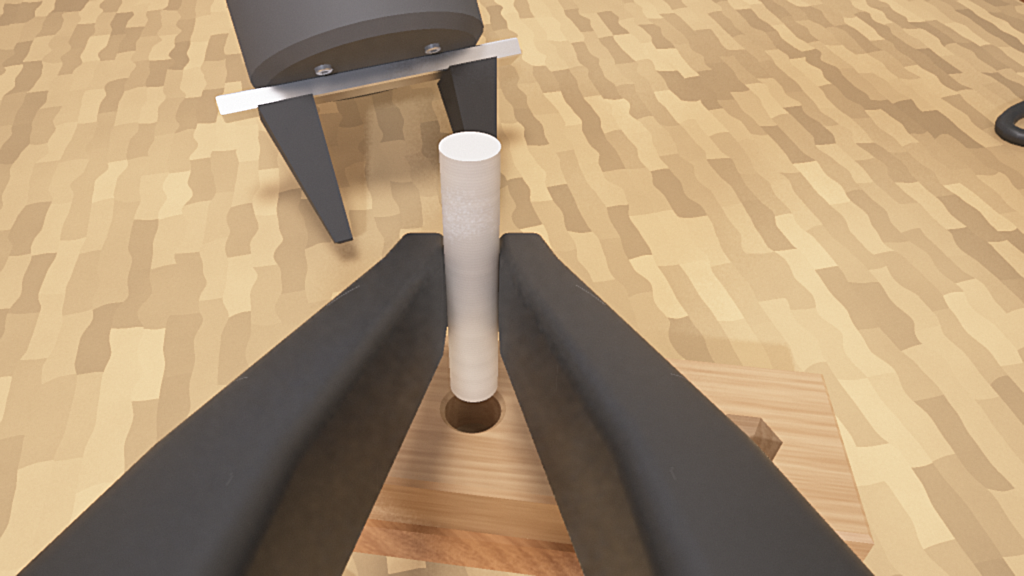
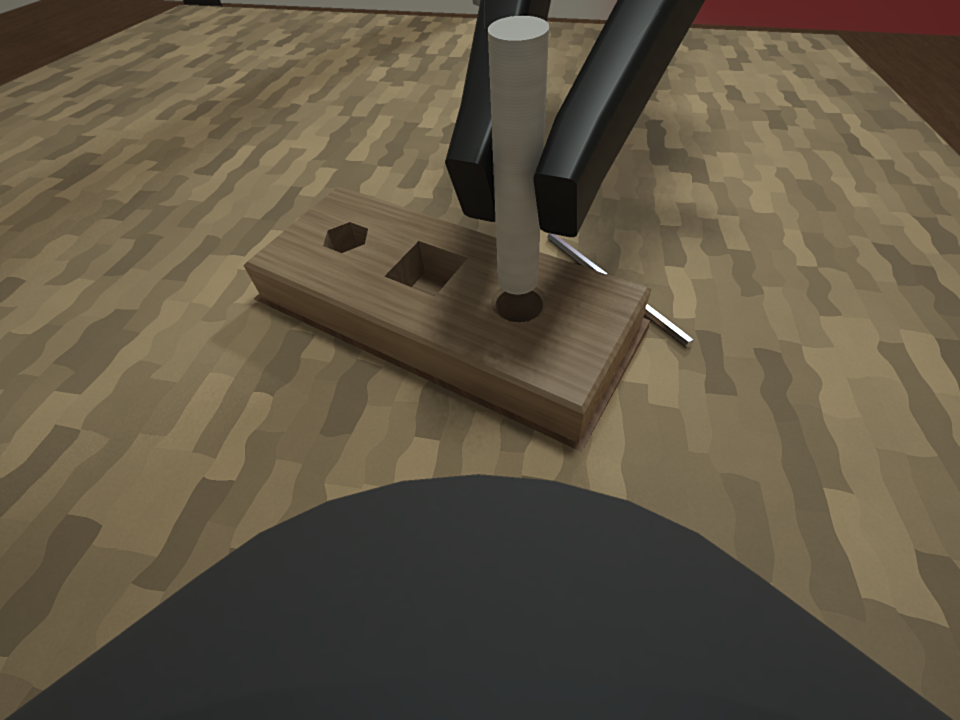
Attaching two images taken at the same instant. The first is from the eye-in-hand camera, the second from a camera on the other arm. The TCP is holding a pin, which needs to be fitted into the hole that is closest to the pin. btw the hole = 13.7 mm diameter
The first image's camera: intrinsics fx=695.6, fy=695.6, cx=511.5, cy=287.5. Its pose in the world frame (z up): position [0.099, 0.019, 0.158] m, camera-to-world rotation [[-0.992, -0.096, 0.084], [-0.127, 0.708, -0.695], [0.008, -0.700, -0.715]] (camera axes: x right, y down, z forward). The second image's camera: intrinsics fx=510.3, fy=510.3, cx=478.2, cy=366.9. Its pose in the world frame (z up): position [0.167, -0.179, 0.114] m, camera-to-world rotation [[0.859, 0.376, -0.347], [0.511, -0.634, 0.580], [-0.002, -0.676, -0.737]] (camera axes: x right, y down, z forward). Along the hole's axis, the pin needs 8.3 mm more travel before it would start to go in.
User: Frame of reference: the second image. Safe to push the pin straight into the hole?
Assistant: Yes. It's lined up and straight, so guide it straight in.
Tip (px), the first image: (474,384)
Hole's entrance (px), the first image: (472,407)
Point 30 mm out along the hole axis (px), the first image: (471,313)
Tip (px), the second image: (518,280)
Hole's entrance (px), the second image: (519,301)
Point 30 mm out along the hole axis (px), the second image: (519,214)
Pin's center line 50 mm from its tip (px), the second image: (518,92)
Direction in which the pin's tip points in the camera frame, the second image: [0.06, 0.60, 0.80]
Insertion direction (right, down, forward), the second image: [0.06, 0.60, 0.80]
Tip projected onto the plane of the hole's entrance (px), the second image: (518,301)
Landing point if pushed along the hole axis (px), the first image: (474,407)
